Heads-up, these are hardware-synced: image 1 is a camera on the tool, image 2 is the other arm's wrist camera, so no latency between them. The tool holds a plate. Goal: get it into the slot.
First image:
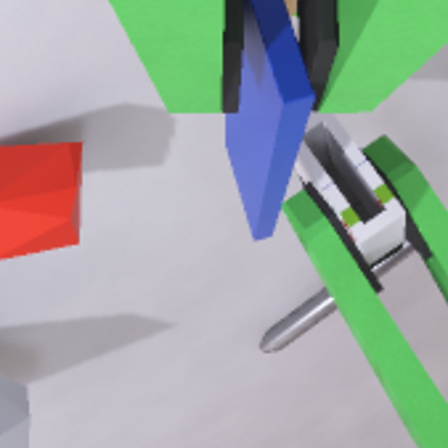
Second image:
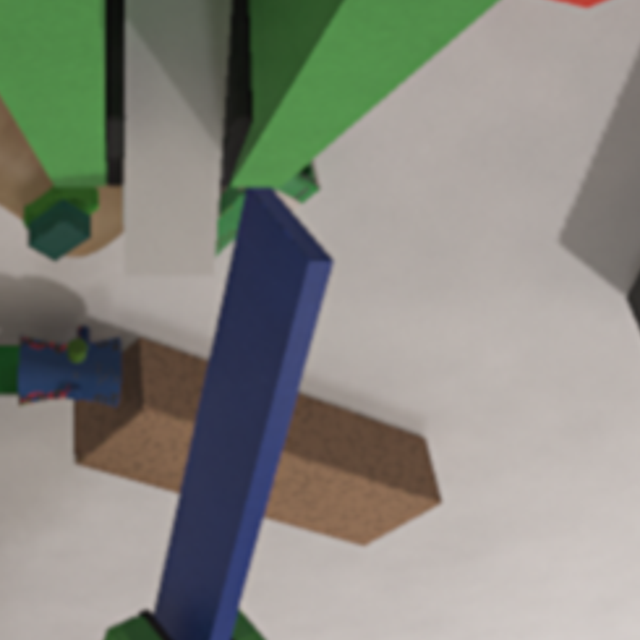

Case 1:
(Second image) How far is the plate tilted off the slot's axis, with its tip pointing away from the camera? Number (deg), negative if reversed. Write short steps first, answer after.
Tip at [288, 219]
50 mm back along its center line: [223, 487]
If it were straight, that would be at [261, 472]
The difference has a component of 21.4 px toward the camera
At about 4.71 px/mm, that's 21.4 / 4.71 = 4.5 mm
Its tail end leans asin(4.5 / 50) = 5° that way, so its tip points away from the camera
Answer: 5
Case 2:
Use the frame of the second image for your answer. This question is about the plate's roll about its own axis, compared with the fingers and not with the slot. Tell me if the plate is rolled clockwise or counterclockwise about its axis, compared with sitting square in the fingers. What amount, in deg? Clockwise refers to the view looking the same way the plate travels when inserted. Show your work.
Across its tip, its midline runs from [276, 220] to [300, 219]
Square in the fingers, that would run from [278, 222] to [298, 217]
So it's rolled about 16° counterclockwise
Answer: 16° counterclockwise
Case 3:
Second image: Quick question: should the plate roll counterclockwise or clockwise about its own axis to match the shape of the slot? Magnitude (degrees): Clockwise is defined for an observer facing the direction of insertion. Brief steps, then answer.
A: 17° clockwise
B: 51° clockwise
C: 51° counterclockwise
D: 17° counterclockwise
Across its tip, its midline runs from [276, 220] to [300, 219]
Matched to the slot, that would run from [275, 218] to [301, 221]
So it's rolled about 17° clockwise
Answer: D
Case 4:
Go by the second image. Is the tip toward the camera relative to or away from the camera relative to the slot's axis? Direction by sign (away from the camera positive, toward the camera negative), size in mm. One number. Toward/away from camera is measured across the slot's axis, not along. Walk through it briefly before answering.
The second image: tip at [288, 219], slot at [164, 212]
The first image: tip at [248, 190], slot at [342, 172]
Let g be the gap along the axis, d the offset away from the second image's camera, and s the offset to the right in the second image
s ≈ 16.5 mm
In the second image it looks 0.5 mm out along the axis: 0.83 g - 0.56 d + 0.04 s = 0.5
In the first image it looks 0.2 mm out along the axis: 0.21 g + 0.84 d - 0.5 s = 0.2
Solving: g = 5.6 mm, d = 8.6 mm
Answer: 8.6
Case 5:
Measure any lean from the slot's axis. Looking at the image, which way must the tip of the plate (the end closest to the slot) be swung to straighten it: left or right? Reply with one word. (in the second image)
left
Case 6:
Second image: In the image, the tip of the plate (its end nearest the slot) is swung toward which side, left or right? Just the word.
right
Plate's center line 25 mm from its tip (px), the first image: [252, 161]
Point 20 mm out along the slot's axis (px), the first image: [338, 149]
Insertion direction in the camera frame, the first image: [0.16, 0.25, 0.95]
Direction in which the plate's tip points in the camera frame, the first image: [0.01, 0.26, 0.96]
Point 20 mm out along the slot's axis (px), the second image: [160, 330]
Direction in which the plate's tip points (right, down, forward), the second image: [0.13, -0.87, -0.48]
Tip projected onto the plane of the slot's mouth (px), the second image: [292, 185]
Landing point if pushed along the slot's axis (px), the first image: [251, 195]
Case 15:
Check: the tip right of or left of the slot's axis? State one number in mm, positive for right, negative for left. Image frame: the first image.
-18.2
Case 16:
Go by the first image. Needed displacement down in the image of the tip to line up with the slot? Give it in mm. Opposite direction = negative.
-4.1
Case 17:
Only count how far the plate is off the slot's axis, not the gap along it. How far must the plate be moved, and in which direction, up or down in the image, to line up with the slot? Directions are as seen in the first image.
4.1 mm up
